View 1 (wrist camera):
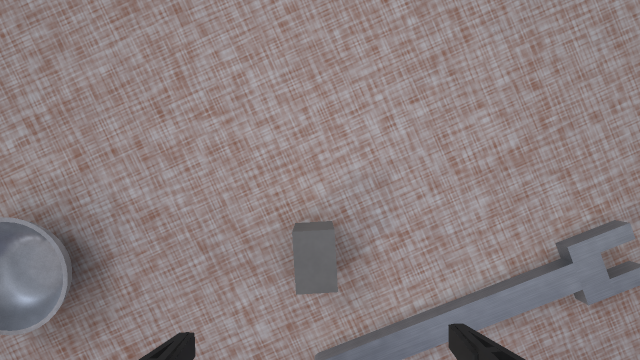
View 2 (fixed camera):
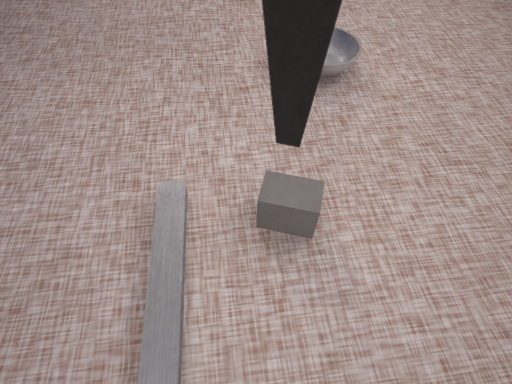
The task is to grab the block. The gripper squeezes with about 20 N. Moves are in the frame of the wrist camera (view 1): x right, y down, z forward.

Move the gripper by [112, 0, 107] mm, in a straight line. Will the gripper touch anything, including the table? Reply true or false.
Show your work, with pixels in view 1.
Path of the gripper's tip: [322, 339] to [485, 264]
Height above the table: 126 mm to 20 mm
Nothing is in the way.
Answer: false
